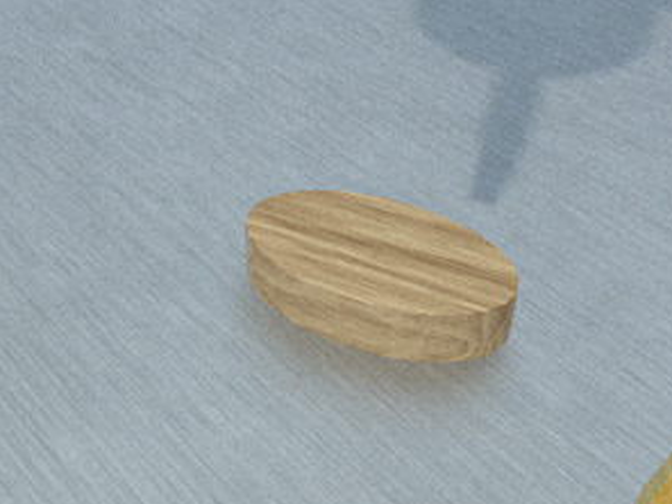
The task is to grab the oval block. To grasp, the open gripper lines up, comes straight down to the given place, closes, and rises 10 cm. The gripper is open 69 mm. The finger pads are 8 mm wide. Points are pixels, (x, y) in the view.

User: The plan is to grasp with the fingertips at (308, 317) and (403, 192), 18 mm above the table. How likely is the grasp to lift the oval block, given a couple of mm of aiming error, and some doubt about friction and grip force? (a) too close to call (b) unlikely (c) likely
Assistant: a
